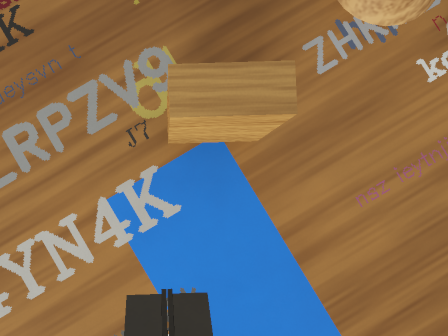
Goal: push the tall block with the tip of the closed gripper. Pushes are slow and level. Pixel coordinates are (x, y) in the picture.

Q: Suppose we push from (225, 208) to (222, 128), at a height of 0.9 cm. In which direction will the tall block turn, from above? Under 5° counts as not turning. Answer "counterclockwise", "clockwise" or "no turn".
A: counterclockwise
